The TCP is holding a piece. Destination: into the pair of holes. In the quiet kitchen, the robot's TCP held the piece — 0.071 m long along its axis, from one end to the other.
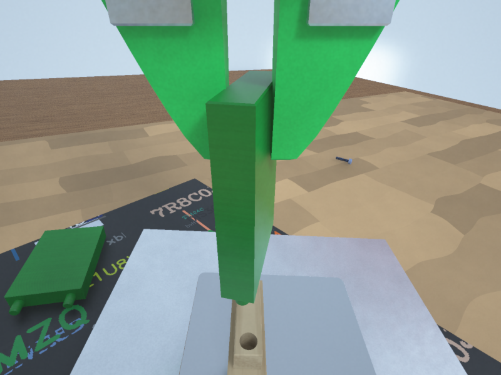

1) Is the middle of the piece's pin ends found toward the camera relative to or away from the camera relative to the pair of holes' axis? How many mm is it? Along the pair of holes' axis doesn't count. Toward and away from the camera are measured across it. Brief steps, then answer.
Lower end at (251, 270), pair of holes at (248, 306)
Gap along the axis ≈ 12.1 mm
Pushed straight in, it lands at (249, 290)
Its miss has a component of 15.4 px away from the camera
Scale that way ≈ 2.08 px/mm
Offset = 15.4 / 2.08 = 7.4 mm
Final answer: 7.4 mm away
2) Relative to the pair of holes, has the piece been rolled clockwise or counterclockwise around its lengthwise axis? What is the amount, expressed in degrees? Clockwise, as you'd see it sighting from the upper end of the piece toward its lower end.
12° clockwise
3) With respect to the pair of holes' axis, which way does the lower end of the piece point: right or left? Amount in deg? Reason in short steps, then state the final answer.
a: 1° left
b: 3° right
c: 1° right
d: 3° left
Lower end at (251, 270)
50 mm back along its center line: (251, 154)
If it were straight, that would be at (260, 154)
The difference has a component of 9.0 px left
At about 3.27 px/mm, that's 9.0 / 3.27 = 2.8 mm
Its upper end leans asin(2.8 / 50) = 3° that way, so its lower end points right
Final answer: b
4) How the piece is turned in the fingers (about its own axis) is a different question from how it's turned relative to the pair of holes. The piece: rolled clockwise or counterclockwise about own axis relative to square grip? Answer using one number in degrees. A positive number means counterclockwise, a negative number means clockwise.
-12
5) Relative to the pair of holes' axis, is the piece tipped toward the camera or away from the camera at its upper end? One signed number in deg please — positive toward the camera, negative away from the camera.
0
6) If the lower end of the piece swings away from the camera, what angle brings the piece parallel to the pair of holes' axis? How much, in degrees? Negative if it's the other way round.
0
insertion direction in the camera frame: [-0.06, 0.86, 0.51]
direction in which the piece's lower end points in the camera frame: [0.00, 0.86, 0.51]
